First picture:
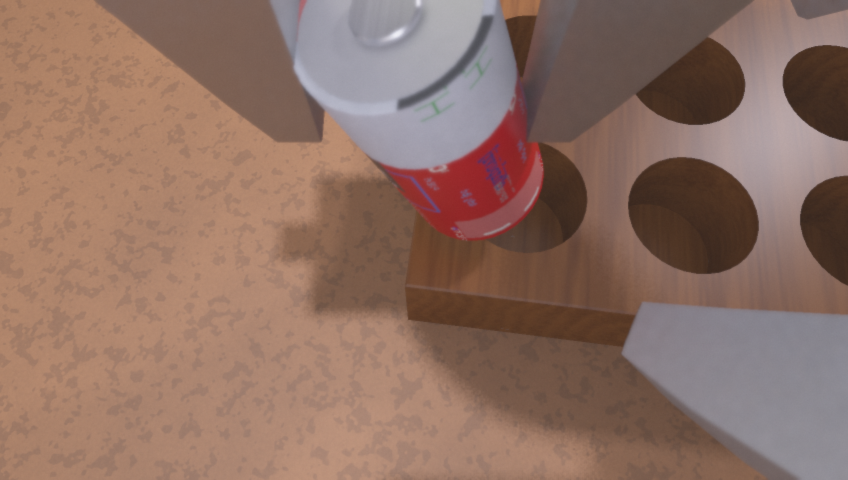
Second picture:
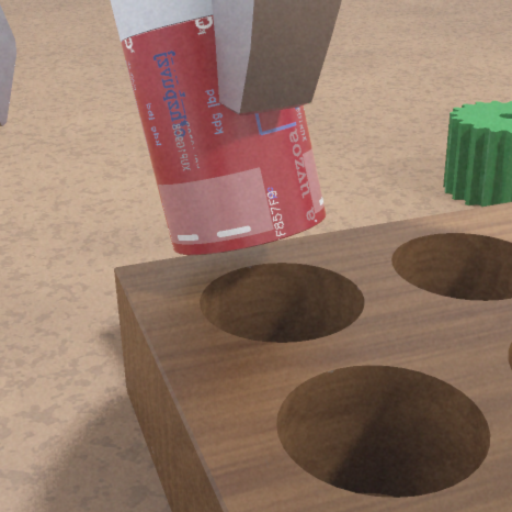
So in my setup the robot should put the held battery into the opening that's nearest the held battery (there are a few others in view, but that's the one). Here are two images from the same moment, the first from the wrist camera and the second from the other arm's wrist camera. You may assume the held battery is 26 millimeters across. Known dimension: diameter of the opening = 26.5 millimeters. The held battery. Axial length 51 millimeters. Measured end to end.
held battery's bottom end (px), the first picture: (476, 177)
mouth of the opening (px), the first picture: (523, 193)
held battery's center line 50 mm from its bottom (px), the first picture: (386, 14)
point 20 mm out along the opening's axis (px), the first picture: (541, 142)
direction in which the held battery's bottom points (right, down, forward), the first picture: [0.29, 0.29, 0.91]
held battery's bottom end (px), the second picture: (250, 233)
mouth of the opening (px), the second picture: (282, 299)
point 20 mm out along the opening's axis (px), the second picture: (281, 182)
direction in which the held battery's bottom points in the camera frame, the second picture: [0.21, 0.95, 0.22]
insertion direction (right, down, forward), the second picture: [0.01, 0.90, 0.44]
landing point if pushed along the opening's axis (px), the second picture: (251, 273)
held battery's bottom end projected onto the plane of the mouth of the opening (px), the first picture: (473, 195)

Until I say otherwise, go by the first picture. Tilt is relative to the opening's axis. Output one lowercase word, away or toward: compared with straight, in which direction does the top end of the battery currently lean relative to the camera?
toward

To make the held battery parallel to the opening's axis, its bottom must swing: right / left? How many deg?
left, 15°

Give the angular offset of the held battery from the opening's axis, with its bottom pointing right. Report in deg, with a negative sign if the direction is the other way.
15

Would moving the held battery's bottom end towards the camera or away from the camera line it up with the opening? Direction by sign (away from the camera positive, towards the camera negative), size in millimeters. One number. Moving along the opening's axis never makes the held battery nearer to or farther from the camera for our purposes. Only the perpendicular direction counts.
3.2

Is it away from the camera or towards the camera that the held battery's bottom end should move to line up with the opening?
away
